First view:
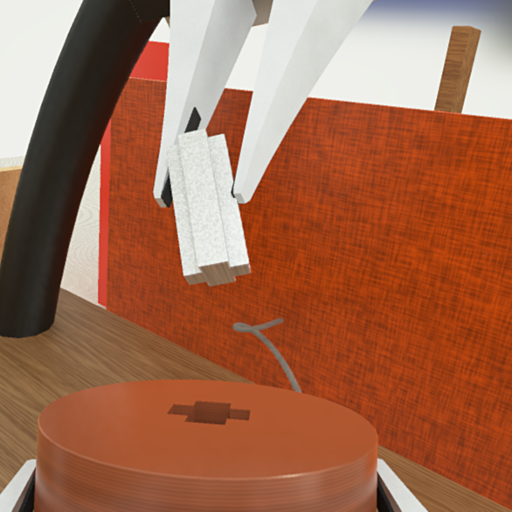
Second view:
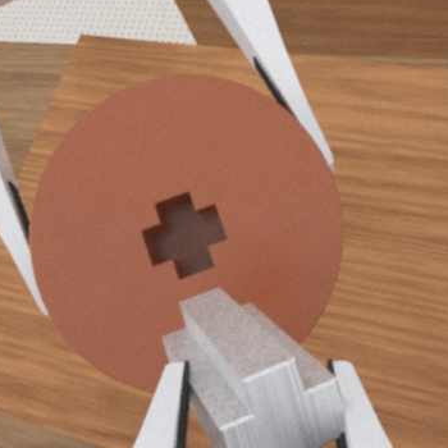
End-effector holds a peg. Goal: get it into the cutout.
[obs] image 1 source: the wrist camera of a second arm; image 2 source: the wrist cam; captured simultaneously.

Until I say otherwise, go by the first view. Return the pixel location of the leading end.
(218, 275)
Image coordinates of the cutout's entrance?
(209, 411)
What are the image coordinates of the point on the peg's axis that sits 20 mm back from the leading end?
(207, 210)
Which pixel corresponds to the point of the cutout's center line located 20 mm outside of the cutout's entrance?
(212, 325)
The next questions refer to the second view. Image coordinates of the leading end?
(212, 339)
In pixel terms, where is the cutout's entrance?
(184, 234)
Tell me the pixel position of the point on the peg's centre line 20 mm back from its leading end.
(242, 376)
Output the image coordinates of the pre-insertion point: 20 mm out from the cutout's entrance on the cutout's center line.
(174, 229)
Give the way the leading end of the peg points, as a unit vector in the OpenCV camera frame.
[-0.25, 0.04, 0.97]
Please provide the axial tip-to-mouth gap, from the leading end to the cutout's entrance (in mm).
31.3
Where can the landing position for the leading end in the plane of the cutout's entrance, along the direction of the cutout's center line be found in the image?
(221, 329)
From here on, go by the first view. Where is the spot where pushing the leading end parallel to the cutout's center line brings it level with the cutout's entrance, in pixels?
(214, 389)
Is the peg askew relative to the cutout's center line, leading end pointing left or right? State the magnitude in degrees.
11° right
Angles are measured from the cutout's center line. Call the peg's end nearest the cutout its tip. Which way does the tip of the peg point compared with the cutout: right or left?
Right
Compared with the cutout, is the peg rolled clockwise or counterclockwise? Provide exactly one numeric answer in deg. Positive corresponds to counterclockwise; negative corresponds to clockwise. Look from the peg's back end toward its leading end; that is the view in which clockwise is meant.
-1
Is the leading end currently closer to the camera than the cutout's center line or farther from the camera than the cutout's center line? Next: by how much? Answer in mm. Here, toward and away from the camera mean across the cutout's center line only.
22.7 mm farther
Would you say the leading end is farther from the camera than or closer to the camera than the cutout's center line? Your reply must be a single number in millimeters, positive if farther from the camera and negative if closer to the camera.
22.7
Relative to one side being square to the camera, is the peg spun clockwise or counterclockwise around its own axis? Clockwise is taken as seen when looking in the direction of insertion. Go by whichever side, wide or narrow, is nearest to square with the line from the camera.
Clockwise
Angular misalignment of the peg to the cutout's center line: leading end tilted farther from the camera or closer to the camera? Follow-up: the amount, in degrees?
20° closer
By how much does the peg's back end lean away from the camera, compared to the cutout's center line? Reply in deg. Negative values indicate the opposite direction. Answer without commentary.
20
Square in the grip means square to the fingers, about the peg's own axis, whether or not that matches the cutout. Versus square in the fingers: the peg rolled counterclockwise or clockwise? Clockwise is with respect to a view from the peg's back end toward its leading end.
Counterclockwise
